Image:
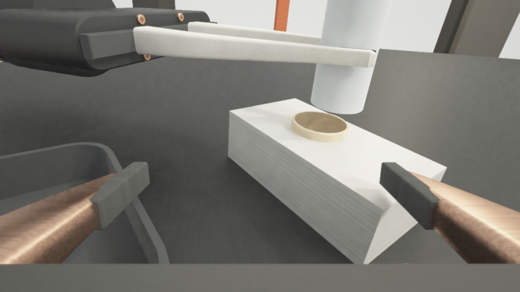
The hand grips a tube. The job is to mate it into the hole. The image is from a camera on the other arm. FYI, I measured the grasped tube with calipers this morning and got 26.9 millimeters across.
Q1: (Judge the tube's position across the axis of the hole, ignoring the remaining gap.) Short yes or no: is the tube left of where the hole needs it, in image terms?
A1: No
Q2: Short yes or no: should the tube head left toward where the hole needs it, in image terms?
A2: Yes
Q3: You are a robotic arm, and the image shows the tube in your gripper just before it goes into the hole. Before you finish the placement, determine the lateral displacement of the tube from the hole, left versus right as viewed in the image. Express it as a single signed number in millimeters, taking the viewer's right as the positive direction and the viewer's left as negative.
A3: +6 mm
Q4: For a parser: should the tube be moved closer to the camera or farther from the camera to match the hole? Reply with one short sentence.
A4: It should be moved closer to the camera.
